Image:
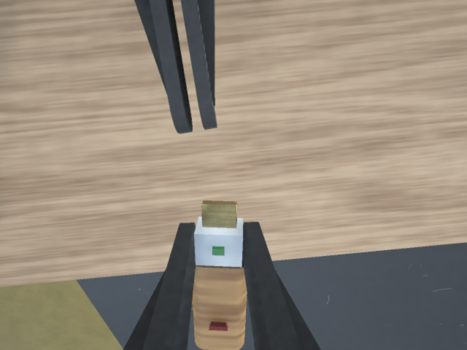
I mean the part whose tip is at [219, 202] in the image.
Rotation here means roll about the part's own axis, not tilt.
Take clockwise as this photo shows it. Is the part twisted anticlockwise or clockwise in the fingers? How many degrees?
Clockwise, 5°

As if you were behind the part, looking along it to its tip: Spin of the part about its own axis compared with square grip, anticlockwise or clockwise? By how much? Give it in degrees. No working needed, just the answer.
Anticlockwise, 5°
